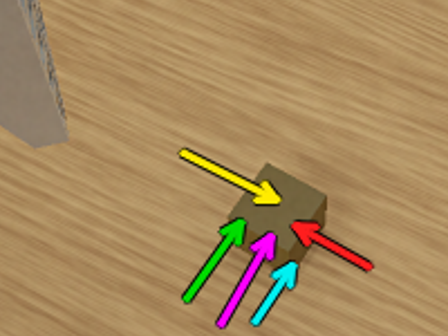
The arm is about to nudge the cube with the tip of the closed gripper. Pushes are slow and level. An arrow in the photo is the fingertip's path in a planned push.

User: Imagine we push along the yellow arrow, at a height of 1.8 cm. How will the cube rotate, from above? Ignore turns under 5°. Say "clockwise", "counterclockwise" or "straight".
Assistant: clockwise
